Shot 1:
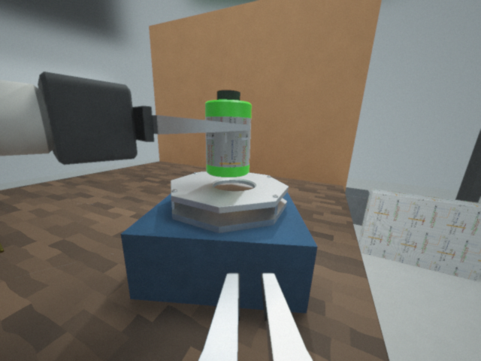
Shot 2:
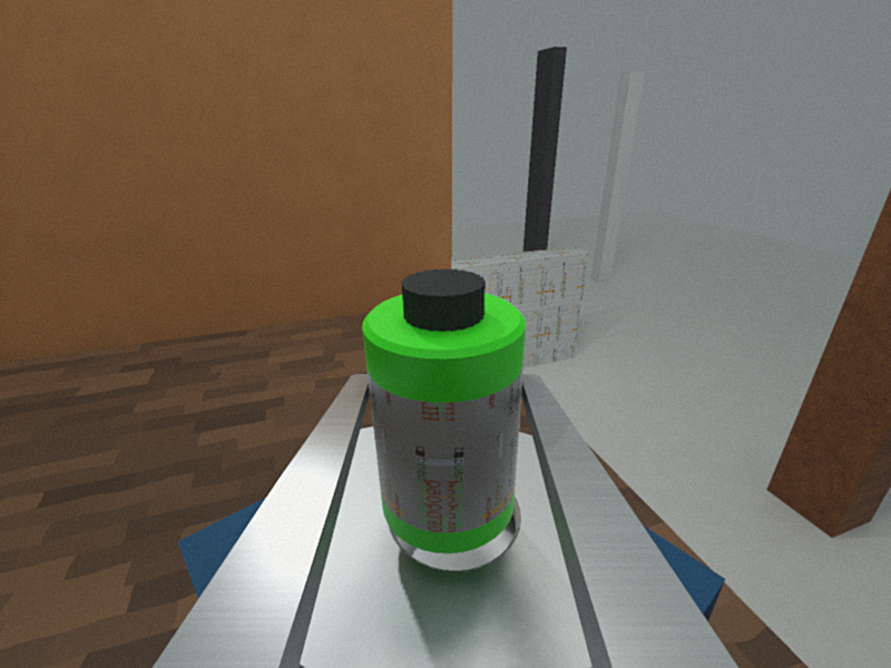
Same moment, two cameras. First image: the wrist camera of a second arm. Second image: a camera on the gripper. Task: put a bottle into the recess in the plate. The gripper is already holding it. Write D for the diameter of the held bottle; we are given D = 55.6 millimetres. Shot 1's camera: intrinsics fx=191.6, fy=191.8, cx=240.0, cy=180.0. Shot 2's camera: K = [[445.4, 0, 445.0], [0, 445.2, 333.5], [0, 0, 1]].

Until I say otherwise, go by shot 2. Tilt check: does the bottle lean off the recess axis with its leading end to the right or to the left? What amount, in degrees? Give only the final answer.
right, 1 degree

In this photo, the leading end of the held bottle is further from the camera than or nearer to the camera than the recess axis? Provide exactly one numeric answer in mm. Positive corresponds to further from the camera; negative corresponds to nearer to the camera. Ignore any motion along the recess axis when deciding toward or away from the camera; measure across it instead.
-9.3

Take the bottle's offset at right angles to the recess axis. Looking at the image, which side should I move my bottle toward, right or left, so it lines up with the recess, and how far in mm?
Right, 2.8 mm

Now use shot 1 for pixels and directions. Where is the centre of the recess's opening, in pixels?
(234, 184)

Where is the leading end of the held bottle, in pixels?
(227, 172)

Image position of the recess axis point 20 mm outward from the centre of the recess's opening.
(234, 169)

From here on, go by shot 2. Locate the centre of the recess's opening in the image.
(454, 510)

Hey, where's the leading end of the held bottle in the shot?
(447, 499)

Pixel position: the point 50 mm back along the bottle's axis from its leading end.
(445, 401)

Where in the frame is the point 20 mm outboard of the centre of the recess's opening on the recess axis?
(454, 477)

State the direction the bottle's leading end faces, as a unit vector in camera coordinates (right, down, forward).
[0.02, 0.90, 0.43]

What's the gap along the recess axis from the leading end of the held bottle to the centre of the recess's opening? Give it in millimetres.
16.4 mm

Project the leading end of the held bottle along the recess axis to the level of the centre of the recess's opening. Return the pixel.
(448, 527)

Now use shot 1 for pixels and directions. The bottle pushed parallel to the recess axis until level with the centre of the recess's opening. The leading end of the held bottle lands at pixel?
(227, 184)

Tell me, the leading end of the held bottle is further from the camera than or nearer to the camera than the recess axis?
nearer

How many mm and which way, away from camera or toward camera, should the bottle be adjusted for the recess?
4.3 mm away from the camera.
